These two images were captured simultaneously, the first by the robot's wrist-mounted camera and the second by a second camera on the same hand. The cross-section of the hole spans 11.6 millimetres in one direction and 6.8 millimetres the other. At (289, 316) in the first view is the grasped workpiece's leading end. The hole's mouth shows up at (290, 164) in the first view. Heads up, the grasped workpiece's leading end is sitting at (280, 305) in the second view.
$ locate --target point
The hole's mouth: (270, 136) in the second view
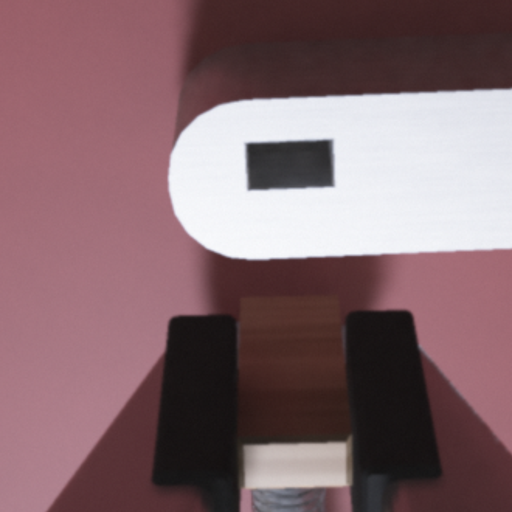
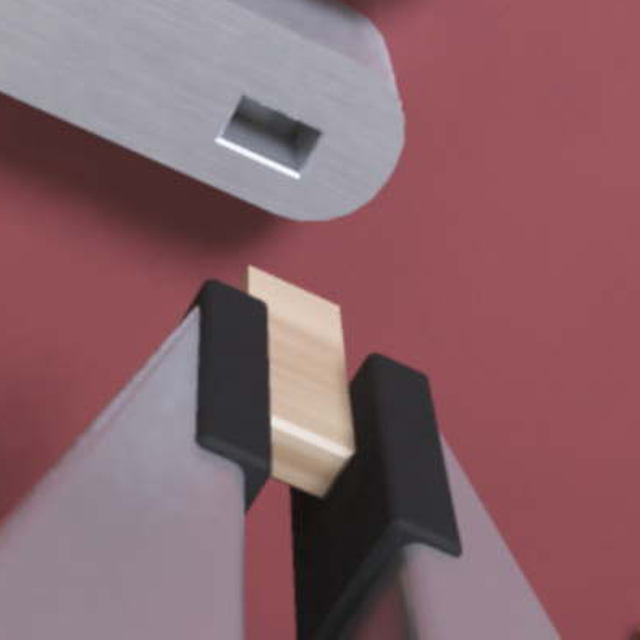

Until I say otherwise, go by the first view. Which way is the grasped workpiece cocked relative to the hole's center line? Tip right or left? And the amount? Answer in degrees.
0°

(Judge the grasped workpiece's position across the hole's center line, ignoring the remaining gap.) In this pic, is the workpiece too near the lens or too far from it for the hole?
Too near

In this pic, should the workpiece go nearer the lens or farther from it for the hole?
Farther
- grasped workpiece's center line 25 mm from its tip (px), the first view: (294, 455)
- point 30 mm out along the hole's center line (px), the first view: (295, 274)
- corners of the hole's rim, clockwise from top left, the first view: (246, 144), (331, 140), (333, 185), (248, 188)
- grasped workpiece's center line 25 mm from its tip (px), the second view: (287, 447)
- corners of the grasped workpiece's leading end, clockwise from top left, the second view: (251, 269), (331, 305), (309, 340), (230, 304)
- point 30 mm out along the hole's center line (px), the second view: (275, 247)
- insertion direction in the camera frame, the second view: [-0.01, -0.37, 0.93]
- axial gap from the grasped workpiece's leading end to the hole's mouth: 41 mm
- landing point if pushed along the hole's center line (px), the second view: (273, 143)
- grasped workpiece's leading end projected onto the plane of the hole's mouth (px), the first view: (283, 159)

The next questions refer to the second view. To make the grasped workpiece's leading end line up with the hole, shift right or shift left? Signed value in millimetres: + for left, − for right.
0

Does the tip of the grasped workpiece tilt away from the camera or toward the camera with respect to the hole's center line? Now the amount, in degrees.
0°
